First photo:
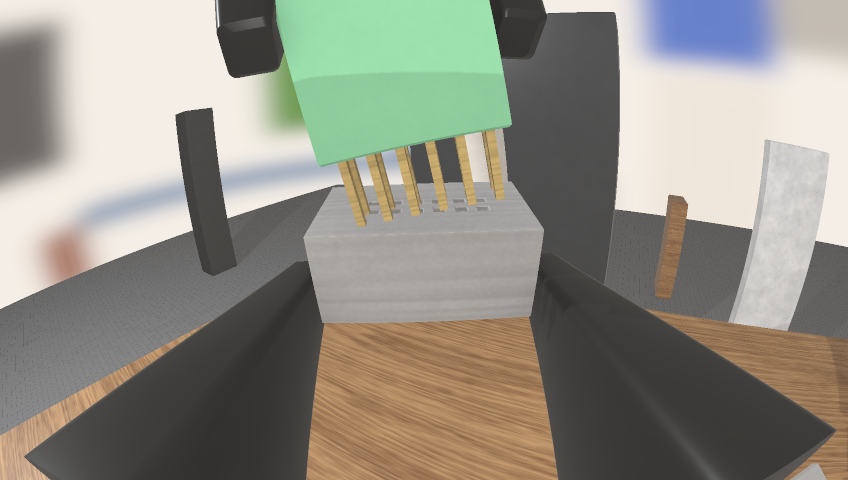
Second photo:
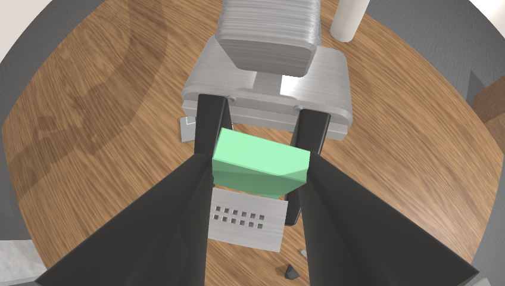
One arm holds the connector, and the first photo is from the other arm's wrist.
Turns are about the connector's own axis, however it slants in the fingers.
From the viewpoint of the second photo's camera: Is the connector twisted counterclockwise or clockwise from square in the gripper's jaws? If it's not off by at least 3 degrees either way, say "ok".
Clockwise
